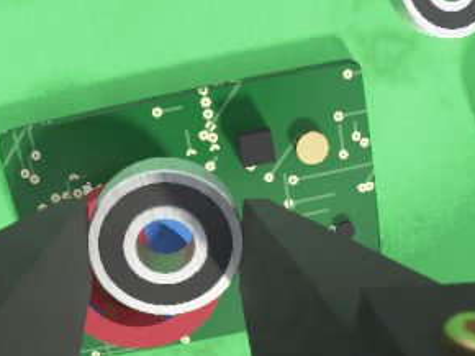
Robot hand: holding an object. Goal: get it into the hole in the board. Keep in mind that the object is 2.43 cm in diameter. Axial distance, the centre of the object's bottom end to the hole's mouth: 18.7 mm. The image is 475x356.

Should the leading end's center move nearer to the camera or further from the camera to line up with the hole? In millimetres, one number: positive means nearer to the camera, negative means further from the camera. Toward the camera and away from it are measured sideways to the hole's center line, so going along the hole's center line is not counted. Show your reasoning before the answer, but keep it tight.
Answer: Leading end at (165, 228), hole at (136, 274)
Gap along the axis ≈ 18.7 mm
Pushed straight in, it lands at (165, 192)
Its miss has a component of 84.1 px nearer to the camera
Scale that way ≈ 4.63 px/mm
Offset = 84.1 / 4.63 = 18.2 mm
Answer: -18.2
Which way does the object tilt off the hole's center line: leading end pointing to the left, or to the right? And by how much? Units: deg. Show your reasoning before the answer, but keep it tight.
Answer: Leading end at (165, 228)
10 mm back along its center line: (165, 253)
If it were straight, that would be at (165, 253)
The difference has a component of 0.0 px to the left
At about 6.72 px/mm, that's 0.0 / 6.72 = 0.0 mm
Its tail end leans asin(0.0 / 10) = 0° that way
Answer: 0°
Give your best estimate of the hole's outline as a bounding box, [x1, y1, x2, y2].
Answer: [76, 218, 197, 326]
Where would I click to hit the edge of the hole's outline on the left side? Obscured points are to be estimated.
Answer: (75, 270)
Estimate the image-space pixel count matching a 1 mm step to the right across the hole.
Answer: 4.9
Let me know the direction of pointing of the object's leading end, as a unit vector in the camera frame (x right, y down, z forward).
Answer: [0.00, -0.30, 0.95]
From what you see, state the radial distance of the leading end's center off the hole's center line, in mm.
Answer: 18.8
